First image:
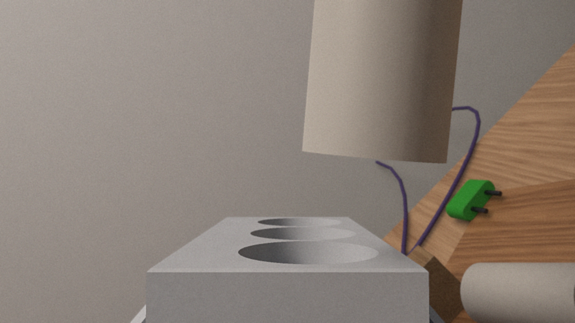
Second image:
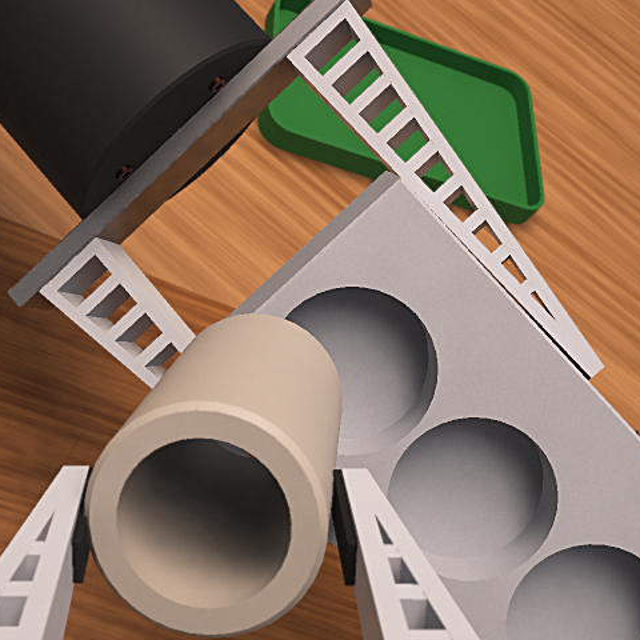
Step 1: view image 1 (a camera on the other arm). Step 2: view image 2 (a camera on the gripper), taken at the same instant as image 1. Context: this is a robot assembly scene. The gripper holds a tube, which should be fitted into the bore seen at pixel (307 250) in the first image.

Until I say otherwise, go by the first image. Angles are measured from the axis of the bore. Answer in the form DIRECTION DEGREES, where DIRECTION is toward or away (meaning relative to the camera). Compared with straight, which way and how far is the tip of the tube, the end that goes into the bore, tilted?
away 4.3
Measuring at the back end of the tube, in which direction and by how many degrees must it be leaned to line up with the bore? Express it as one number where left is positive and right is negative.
+5.2°
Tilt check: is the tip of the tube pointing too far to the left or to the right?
left
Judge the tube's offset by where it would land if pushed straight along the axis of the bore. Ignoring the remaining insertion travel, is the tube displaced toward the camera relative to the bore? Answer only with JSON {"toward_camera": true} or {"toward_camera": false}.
{"toward_camera": true}
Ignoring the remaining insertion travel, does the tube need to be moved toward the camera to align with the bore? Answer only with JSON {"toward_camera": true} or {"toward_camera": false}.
{"toward_camera": false}
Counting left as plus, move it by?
18 mm
